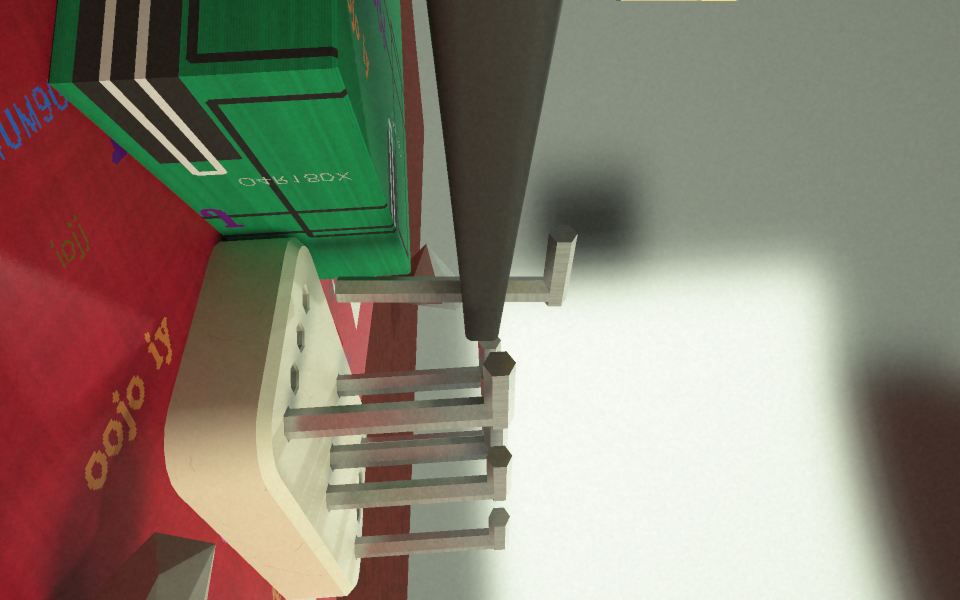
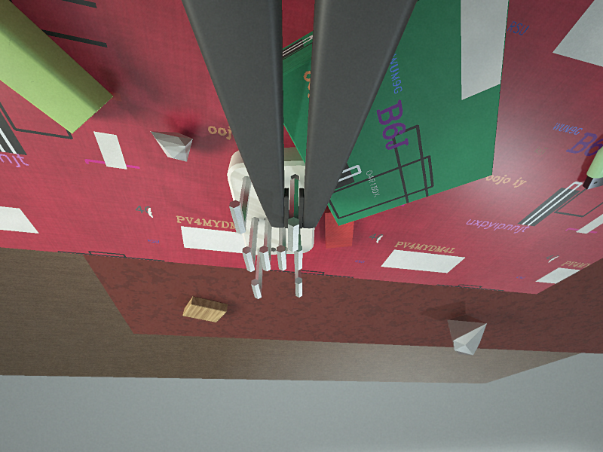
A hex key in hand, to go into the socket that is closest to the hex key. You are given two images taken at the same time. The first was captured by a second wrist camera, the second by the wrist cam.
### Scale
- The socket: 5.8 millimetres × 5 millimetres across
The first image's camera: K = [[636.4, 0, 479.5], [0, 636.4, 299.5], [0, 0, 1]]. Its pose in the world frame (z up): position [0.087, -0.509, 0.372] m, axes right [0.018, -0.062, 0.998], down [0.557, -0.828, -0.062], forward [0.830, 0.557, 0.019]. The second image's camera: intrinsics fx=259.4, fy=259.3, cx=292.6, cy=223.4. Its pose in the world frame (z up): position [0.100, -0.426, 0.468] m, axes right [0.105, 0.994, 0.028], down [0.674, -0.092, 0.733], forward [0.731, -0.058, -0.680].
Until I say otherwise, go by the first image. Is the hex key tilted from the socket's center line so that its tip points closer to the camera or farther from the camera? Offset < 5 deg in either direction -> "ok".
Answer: ok
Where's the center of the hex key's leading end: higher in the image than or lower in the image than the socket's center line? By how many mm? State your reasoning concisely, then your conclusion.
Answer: Tip at (337, 289), socket at (306, 299)
Gap along the axis ≈ 7.3 mm
Pushed straight in, it lands at (302, 291)
Its miss has a component of 7.5 px up in the image
Scale that way ≈ 4.75 px/mm
Offset = 7.5 / 4.75 = 1.6 mm
Answer: higher, 1.6 mm
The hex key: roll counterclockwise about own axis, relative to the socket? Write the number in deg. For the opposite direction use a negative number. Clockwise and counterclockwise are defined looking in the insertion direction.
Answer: -2
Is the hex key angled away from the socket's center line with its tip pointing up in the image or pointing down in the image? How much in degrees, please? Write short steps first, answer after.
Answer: Tip at (337, 289)
30 mm back along its center line: (480, 289)
If it were straight, that would be at (480, 280)
The difference has a component of 8.4 px down in the image
At about 4.78 px/mm, that's 8.4 / 4.78 = 1.8 mm
Its back end leans asin(1.8 / 30) = 3° that way, so its tip points up in the image
Answer: up, 3 deg
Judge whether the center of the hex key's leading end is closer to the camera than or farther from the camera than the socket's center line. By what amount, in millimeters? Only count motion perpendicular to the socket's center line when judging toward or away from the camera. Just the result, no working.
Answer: closer, 2.9 mm
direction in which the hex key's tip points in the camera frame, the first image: [-1.00, 0.00, -0.02]
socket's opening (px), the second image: (295, 178)
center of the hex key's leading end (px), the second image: (294, 181)
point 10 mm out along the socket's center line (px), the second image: (295, 188)
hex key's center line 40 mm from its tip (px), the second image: (293, 234)
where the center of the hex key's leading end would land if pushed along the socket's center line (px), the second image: (294, 174)
